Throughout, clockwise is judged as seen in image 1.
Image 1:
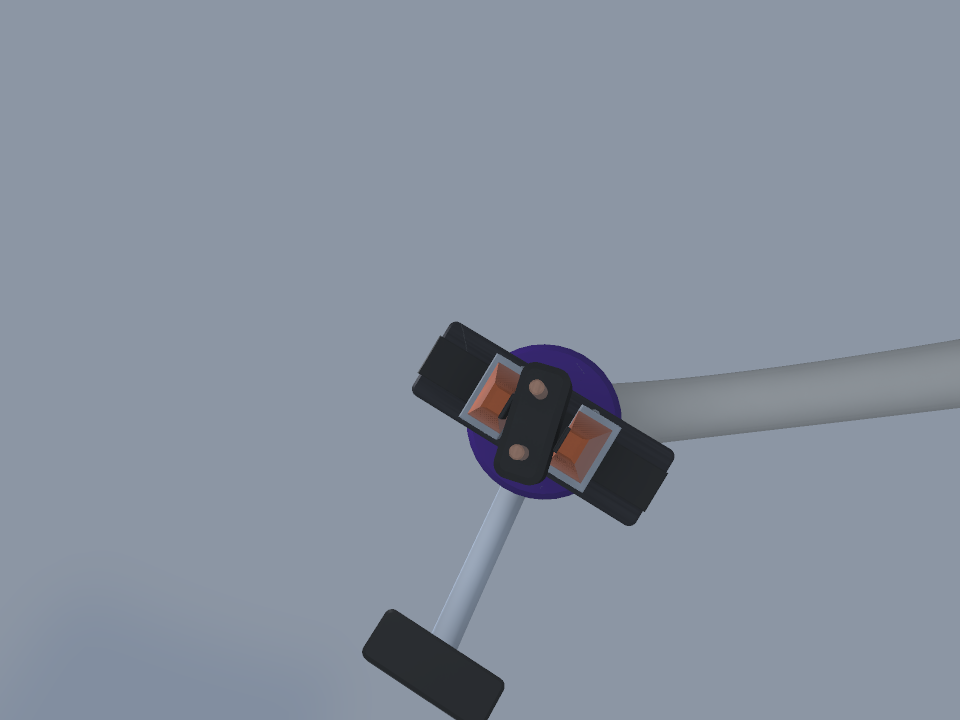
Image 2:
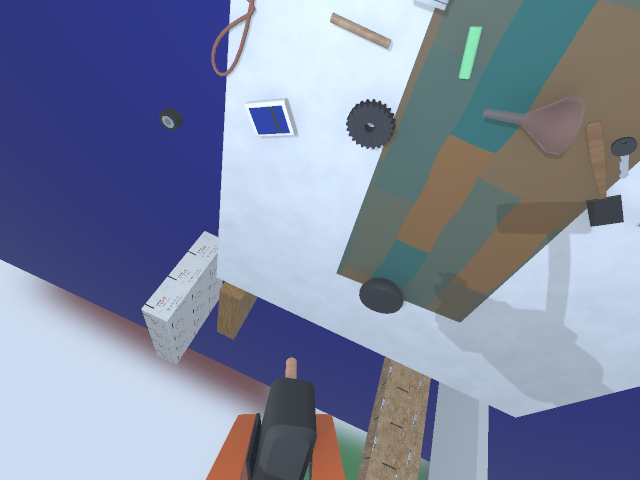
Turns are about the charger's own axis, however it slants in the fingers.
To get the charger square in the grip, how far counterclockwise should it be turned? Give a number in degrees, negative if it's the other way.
-14
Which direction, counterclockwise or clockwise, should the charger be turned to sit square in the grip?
Clockwise
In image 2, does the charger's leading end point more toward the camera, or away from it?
Away
